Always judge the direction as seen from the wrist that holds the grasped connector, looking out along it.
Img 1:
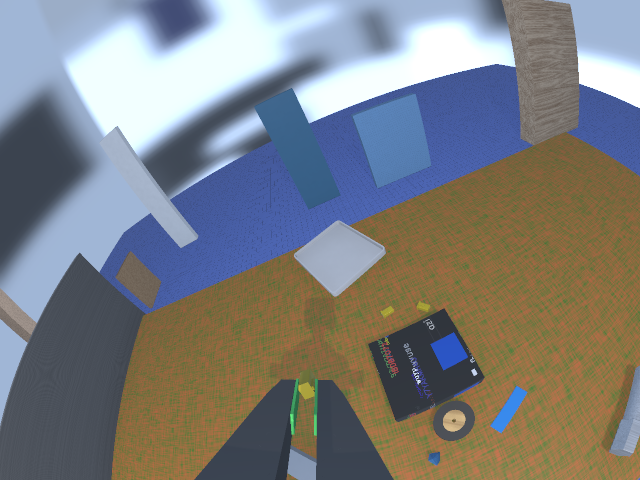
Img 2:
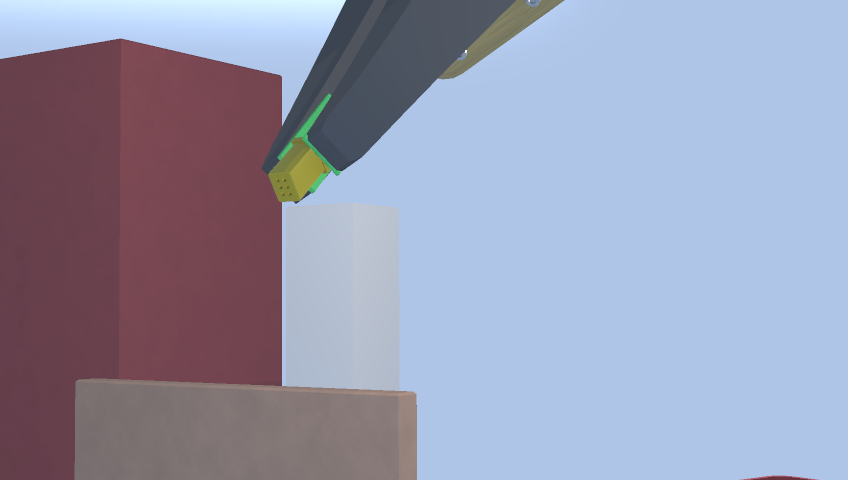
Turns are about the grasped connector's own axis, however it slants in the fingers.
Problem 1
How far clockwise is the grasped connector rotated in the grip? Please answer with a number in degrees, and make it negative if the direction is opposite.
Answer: -27
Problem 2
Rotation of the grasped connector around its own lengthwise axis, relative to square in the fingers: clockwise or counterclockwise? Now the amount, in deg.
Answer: 27 degrees counterclockwise
